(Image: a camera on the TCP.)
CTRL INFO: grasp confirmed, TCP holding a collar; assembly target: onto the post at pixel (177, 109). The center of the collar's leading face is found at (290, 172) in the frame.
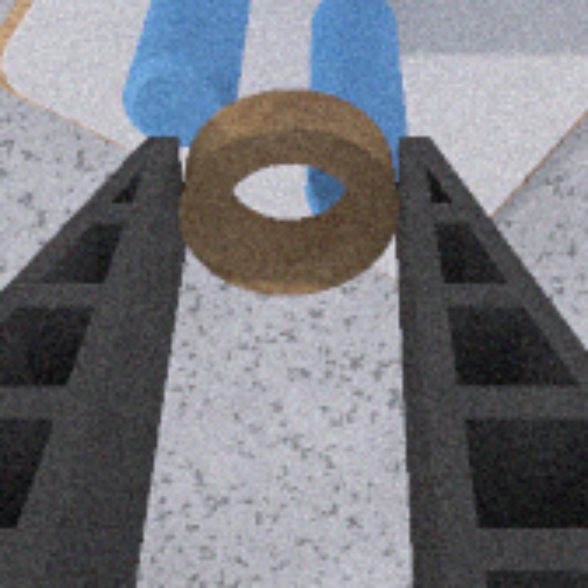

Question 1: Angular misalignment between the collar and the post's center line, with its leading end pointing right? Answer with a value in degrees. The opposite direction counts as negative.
-2
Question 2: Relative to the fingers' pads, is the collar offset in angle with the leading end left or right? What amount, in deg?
Left, 3°
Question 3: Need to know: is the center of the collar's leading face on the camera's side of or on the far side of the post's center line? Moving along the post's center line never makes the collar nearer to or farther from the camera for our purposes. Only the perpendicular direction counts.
Far side
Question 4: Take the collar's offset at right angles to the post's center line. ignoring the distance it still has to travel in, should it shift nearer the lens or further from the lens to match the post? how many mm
nearer the lens, 2 mm
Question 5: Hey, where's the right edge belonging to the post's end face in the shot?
(221, 114)
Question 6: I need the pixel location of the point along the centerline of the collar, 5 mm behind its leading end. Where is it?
(289, 199)
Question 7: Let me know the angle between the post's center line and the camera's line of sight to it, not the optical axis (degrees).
38°
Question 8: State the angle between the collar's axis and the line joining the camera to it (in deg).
42°
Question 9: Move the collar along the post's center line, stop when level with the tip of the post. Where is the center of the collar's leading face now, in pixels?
(291, 137)
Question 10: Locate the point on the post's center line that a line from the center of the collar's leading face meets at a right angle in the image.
(170, 143)
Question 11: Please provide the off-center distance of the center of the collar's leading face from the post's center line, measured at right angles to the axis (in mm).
16 mm
